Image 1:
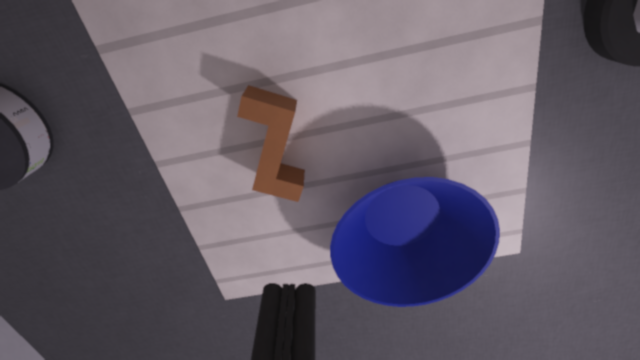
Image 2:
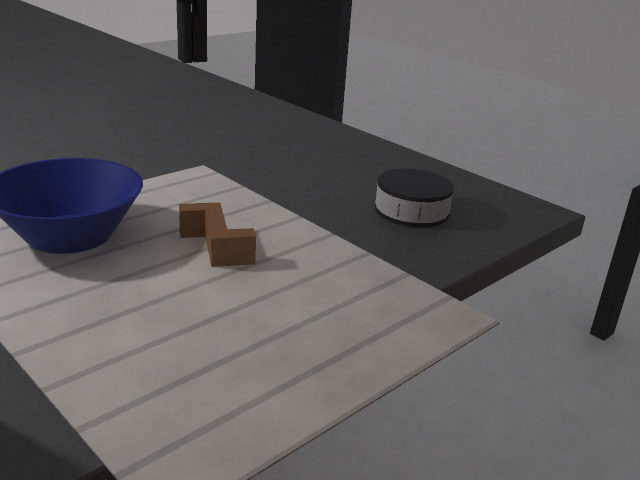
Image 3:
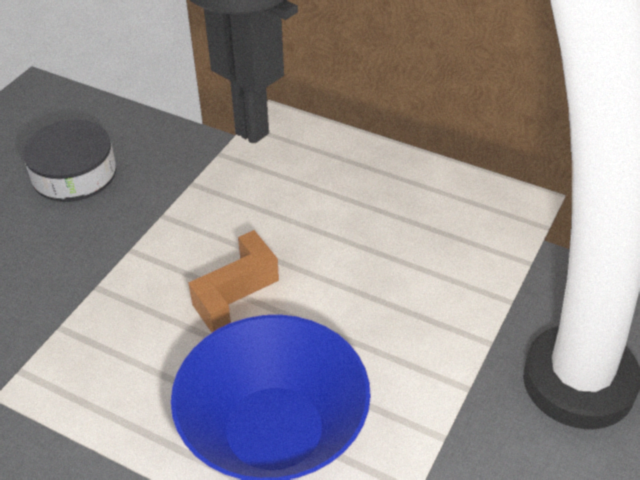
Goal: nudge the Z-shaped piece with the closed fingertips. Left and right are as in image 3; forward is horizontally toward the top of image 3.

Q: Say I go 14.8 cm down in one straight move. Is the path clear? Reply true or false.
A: true
